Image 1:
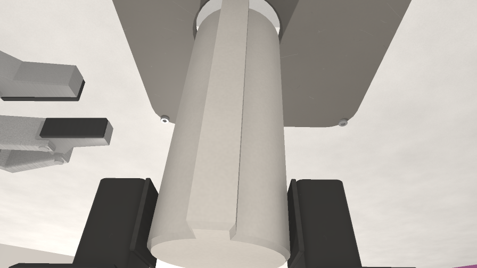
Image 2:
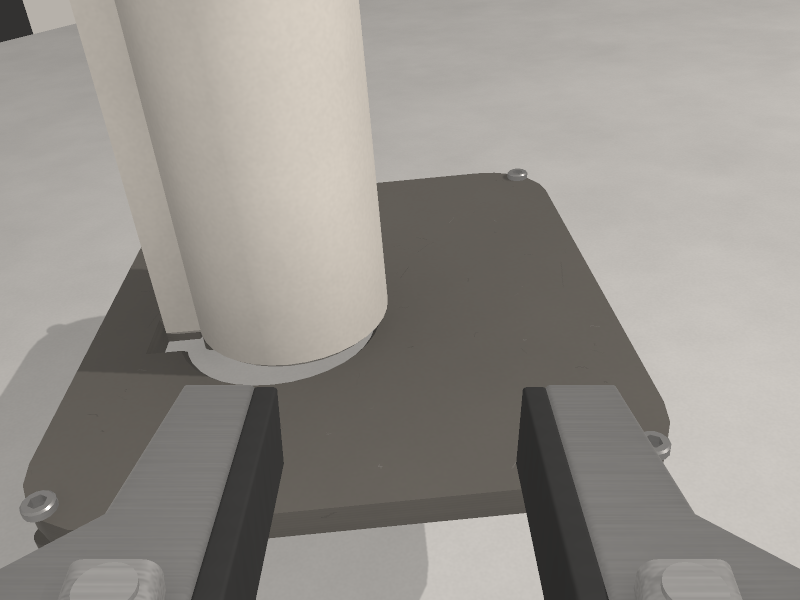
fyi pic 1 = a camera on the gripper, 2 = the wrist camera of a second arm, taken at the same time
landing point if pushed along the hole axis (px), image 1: (237, 41)

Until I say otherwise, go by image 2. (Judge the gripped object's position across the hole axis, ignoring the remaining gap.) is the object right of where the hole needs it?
yes

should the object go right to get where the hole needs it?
no

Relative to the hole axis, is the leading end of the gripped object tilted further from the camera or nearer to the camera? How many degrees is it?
1 degree further

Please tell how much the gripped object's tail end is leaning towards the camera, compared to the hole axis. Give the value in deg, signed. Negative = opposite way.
1

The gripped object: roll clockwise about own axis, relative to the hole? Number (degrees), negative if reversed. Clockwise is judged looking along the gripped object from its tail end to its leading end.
0
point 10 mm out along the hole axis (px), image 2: (272, 281)
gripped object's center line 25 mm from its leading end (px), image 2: (275, 198)
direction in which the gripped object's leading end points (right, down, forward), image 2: [0.07, 0.84, 0.54]
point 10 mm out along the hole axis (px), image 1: (236, 48)
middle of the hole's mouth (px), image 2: (281, 324)

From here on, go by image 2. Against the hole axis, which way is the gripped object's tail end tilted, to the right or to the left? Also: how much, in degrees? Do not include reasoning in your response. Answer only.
0 degrees
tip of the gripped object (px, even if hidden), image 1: (237, 44)
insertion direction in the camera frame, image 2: [0.08, 0.85, 0.52]
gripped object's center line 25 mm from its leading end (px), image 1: (234, 83)
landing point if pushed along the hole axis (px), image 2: (297, 322)
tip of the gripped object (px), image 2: (295, 312)
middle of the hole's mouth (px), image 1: (237, 35)

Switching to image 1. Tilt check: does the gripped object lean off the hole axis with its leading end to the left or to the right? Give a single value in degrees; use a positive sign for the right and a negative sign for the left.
1
